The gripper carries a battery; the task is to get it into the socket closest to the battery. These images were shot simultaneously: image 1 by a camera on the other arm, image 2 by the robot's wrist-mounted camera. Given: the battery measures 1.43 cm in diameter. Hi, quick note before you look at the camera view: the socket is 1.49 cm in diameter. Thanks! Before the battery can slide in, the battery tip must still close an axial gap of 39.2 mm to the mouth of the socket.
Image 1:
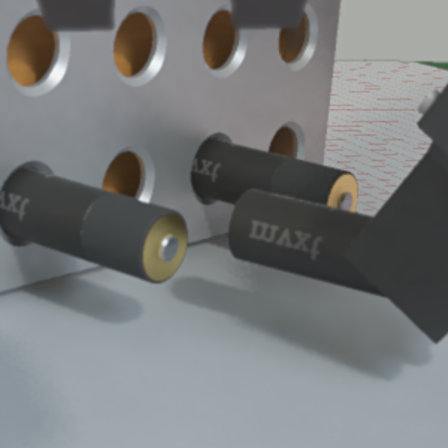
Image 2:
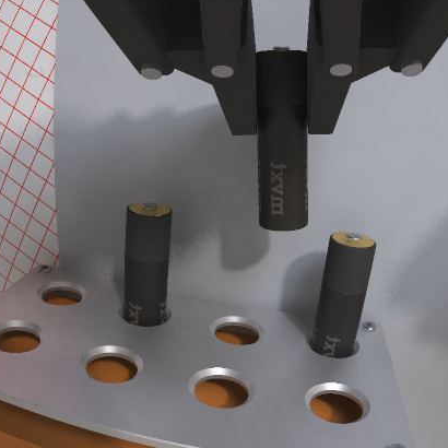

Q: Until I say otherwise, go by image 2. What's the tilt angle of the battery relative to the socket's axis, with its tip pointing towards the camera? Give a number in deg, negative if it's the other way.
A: 1
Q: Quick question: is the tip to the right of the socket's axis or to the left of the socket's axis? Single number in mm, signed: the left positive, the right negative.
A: -9.9
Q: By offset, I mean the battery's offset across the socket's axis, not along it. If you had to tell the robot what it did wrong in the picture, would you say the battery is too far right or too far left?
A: I'd say it's too far right.
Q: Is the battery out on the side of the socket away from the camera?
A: No
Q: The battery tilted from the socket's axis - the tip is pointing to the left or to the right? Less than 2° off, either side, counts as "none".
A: right
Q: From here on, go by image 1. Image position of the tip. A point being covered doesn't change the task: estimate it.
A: (244, 223)
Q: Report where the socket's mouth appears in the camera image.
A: (128, 184)
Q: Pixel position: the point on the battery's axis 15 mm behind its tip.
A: (312, 240)
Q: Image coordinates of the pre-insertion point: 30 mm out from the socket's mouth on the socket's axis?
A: (235, 215)
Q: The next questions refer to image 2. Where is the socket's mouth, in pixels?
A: (237, 329)
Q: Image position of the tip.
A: (283, 224)
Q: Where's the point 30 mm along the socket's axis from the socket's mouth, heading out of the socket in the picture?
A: (247, 246)
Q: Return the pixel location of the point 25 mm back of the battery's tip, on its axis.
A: (282, 139)
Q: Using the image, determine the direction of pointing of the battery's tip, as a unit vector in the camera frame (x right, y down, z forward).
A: [0.01, 0.99, 0.15]
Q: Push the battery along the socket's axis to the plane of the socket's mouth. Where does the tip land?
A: (267, 337)
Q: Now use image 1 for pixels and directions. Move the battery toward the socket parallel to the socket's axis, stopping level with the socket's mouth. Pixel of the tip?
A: (99, 182)
